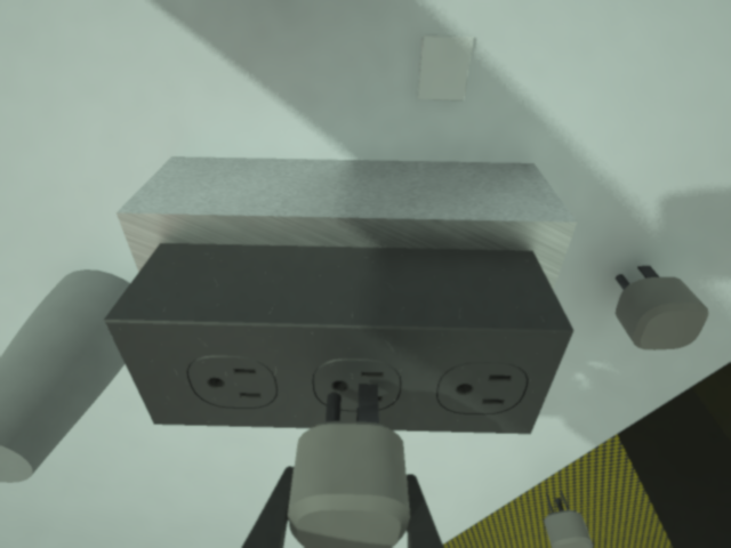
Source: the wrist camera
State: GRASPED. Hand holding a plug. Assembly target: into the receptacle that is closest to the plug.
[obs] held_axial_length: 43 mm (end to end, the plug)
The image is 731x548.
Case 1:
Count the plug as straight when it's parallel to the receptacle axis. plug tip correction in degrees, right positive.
2
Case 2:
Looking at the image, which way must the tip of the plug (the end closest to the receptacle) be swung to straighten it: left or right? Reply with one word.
right
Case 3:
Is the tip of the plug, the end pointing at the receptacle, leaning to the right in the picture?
No
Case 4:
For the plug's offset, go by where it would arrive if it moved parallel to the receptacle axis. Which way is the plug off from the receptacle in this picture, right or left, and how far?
Left, 2 mm
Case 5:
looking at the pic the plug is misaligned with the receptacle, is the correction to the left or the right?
to the right
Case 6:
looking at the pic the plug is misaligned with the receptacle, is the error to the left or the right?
to the left
